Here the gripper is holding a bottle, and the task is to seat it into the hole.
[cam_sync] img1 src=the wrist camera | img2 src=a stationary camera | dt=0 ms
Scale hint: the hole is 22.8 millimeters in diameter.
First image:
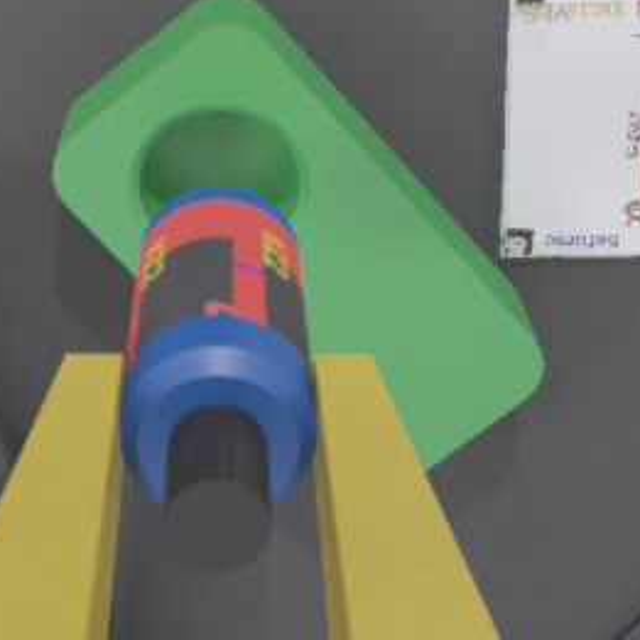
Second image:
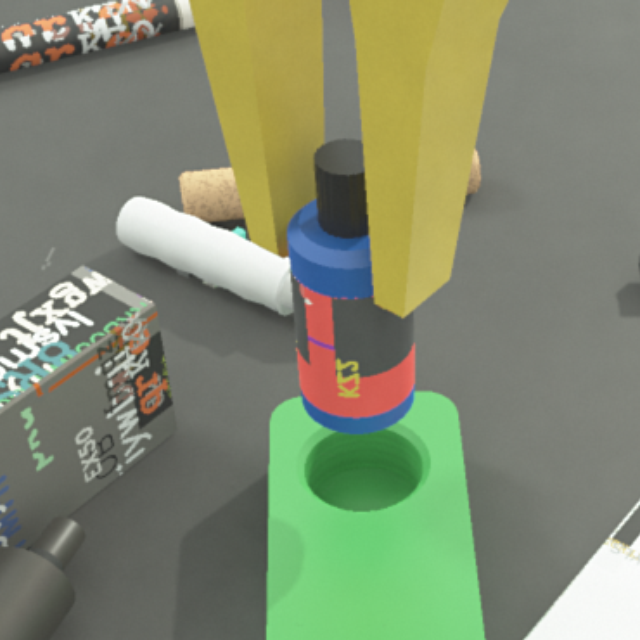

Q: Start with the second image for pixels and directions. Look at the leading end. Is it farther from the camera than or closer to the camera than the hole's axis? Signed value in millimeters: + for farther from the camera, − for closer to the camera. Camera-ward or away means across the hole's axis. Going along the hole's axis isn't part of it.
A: -0.5
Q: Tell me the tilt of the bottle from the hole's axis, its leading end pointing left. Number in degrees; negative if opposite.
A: -0.2
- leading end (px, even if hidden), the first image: [219, 251]
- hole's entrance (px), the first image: [219, 190]
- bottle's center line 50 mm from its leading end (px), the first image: [217, 509]
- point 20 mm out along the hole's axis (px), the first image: [219, 260]
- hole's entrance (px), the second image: [363, 462]
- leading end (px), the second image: [358, 402]
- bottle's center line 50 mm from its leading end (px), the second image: [347, 170]
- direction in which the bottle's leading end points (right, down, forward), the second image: [-0.04, 0.71, 0.71]
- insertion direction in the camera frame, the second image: [-0.04, 0.71, 0.71]
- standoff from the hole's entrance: 16.3 mm
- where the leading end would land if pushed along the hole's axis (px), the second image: [361, 465]
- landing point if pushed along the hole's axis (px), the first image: [219, 194]
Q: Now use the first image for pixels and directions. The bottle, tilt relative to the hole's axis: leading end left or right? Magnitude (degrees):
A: right, 0.3°
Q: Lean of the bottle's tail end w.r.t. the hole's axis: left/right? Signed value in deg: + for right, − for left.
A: -0.3
